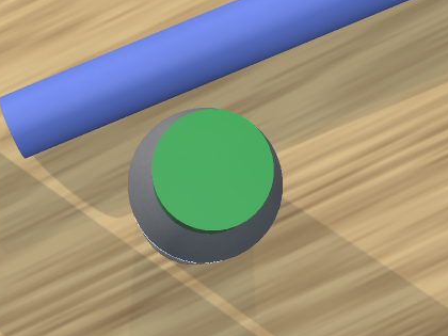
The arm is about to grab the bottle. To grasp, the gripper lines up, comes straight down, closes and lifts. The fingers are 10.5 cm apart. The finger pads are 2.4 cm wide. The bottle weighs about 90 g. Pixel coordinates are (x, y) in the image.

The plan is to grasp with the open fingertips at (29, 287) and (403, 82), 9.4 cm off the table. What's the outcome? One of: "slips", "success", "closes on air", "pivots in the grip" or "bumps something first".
success
